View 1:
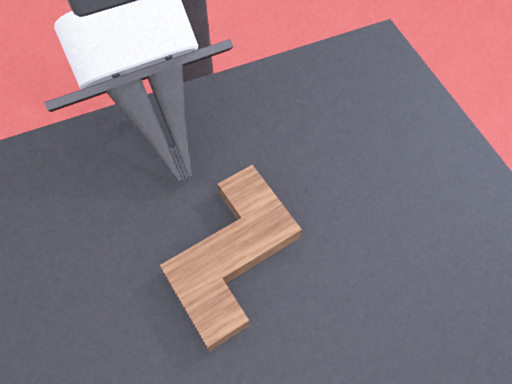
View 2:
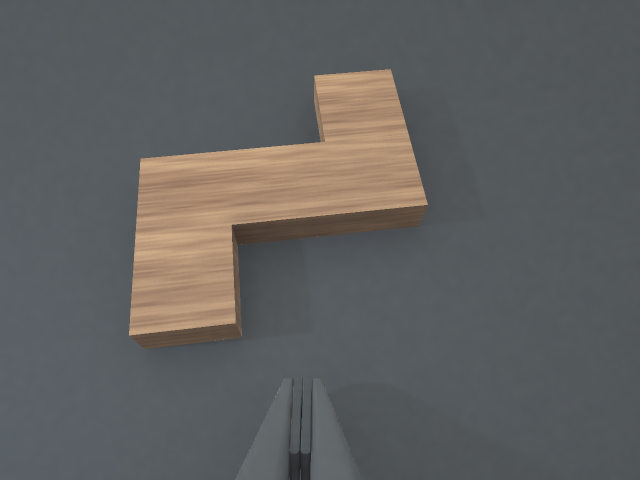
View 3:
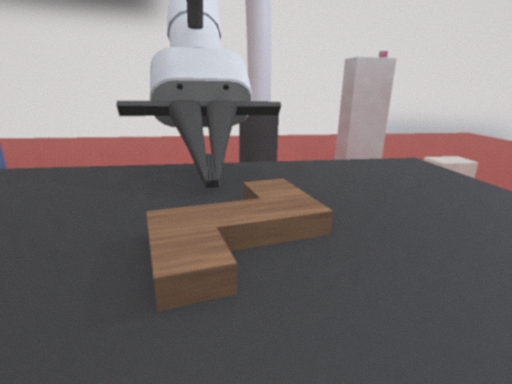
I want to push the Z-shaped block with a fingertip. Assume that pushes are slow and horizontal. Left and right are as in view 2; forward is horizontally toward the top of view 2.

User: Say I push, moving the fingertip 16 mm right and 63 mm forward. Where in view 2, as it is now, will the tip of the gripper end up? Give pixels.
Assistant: (357, 187)

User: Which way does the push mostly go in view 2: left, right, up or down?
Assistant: up

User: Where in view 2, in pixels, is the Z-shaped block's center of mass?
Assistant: (281, 192)

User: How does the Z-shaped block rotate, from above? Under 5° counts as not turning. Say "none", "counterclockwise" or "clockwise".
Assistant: counterclockwise
